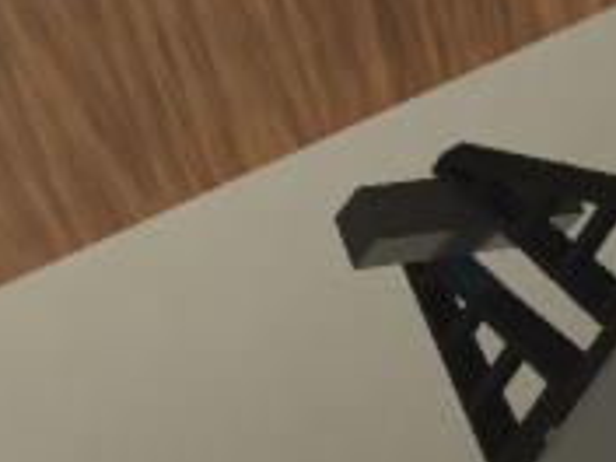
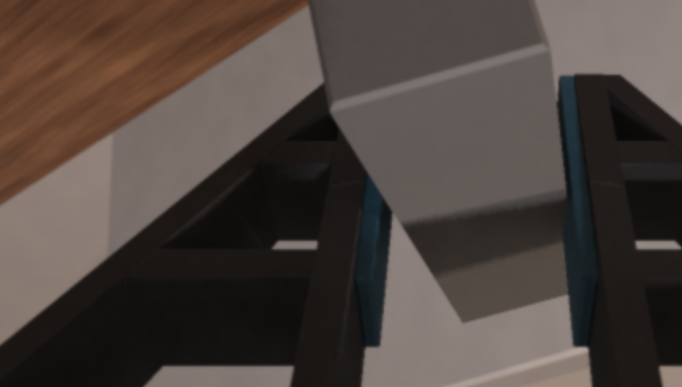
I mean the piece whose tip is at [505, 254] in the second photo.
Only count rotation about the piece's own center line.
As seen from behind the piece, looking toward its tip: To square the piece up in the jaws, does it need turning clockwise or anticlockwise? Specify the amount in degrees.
clockwise, 14°

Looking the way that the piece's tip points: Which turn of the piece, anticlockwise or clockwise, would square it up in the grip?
clockwise

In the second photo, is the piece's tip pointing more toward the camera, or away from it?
away

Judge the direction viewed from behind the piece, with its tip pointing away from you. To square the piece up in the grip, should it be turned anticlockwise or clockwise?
clockwise

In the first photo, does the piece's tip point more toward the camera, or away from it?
toward
